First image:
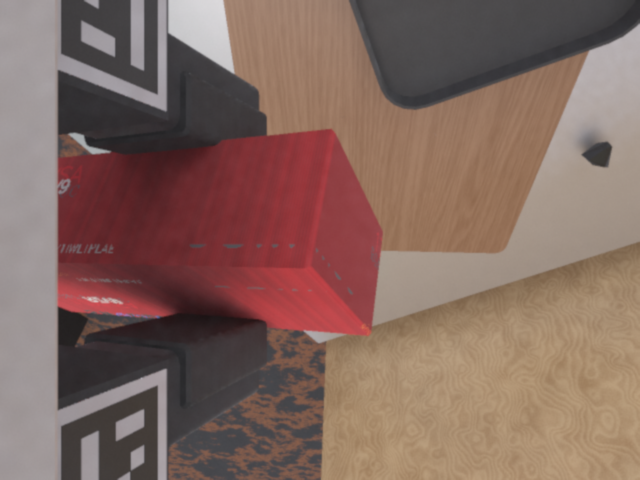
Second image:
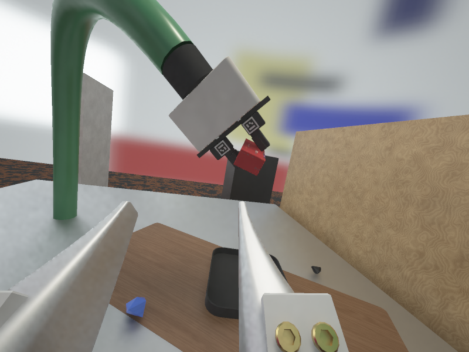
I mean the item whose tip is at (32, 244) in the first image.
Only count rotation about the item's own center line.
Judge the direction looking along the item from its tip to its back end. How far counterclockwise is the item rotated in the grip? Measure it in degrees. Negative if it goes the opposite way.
26
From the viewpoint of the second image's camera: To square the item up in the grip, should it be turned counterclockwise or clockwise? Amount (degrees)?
clockwise, 26°
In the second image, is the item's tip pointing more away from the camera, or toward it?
toward
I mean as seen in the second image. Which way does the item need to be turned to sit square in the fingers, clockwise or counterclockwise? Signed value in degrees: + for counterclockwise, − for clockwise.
-26
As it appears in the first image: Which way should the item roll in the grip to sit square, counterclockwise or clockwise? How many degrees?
counterclockwise, 26°
